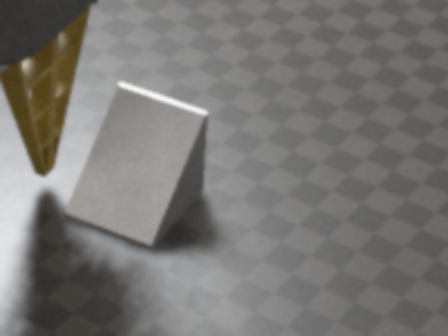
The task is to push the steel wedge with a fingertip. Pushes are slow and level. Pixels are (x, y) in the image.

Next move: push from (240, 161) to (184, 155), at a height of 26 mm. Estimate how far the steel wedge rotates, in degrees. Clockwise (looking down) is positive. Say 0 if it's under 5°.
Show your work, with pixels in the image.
In the image, it goes mostly left.
The center of mass is at (143, 168). Projected to the push's height, it's at (143, 152).
The push's line passes through the center of mass.
Pushing left, through the center of mass, slides it with almost no turn.
Answer: 0
